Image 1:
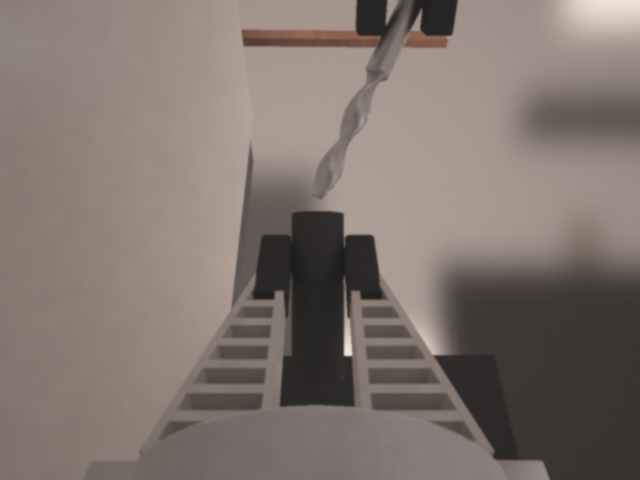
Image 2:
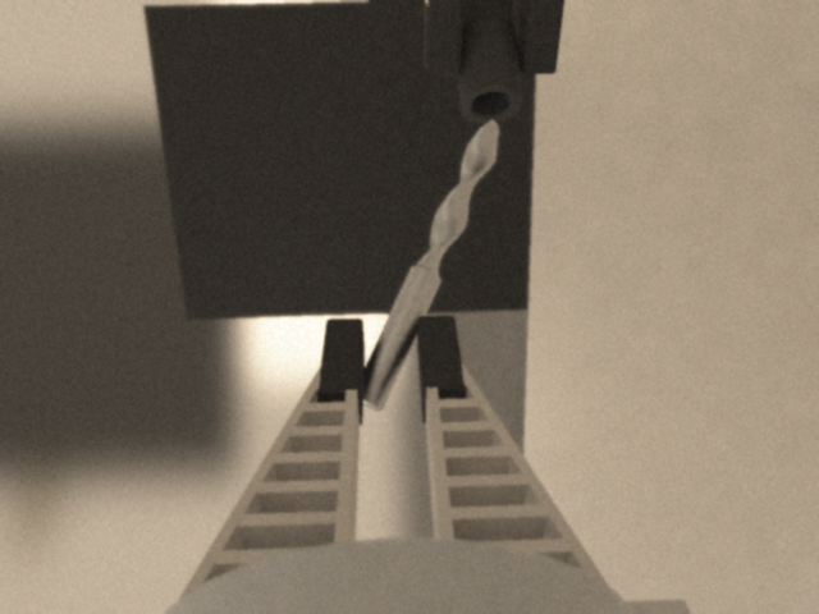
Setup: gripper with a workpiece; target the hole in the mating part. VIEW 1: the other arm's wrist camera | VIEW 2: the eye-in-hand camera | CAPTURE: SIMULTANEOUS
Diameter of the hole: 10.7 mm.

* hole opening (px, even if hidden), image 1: (317, 213)
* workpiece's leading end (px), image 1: (317, 196)
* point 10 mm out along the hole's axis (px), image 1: (317, 182)
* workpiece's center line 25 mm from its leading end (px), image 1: (349, 129)
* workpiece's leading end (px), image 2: (492, 129)
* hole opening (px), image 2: (491, 105)
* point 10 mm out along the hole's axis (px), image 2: (493, 138)
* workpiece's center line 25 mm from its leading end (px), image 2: (457, 205)
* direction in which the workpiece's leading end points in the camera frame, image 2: [0.40, -0.88, 0.25]
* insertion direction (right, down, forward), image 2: [-0.03, -0.96, 0.28]
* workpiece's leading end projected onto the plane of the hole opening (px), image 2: (491, 110)
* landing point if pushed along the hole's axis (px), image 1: (317, 214)
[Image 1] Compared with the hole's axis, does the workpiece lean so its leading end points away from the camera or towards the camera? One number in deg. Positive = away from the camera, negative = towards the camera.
-1
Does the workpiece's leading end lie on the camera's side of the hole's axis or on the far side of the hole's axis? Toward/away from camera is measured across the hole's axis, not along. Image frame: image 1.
far side
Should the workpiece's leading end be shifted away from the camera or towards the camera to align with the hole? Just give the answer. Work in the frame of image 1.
towards
